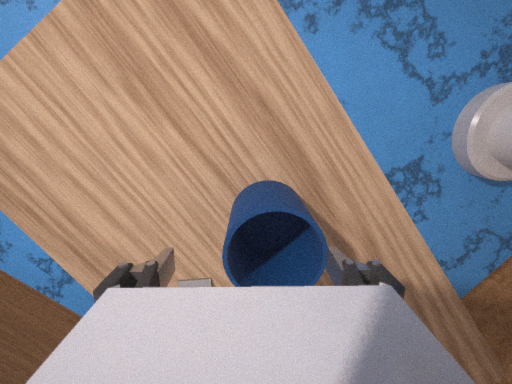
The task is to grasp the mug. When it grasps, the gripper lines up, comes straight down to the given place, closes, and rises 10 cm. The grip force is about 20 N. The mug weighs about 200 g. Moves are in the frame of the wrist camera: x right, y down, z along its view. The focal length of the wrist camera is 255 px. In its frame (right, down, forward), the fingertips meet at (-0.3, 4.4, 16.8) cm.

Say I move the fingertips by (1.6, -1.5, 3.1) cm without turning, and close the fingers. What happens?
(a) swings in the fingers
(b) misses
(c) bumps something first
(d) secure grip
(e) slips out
d

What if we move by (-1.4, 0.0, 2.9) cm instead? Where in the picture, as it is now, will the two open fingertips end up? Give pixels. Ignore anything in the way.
(168, 249) and (297, 248)

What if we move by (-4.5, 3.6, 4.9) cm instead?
(140, 286) and (258, 285)
